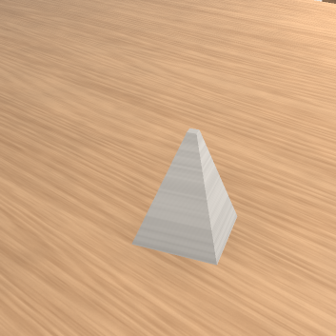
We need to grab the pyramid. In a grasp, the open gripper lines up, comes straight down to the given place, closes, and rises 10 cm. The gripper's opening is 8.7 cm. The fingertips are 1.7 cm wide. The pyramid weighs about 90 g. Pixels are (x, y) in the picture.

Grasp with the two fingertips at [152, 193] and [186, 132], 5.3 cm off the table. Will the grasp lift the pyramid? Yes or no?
Yes
